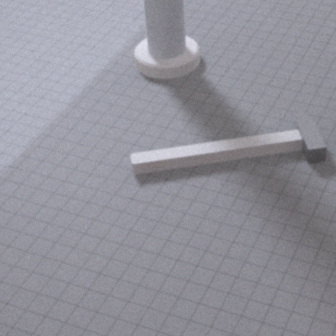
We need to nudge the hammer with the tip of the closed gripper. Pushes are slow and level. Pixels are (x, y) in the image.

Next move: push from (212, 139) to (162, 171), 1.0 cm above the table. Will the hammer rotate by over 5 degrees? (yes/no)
yes
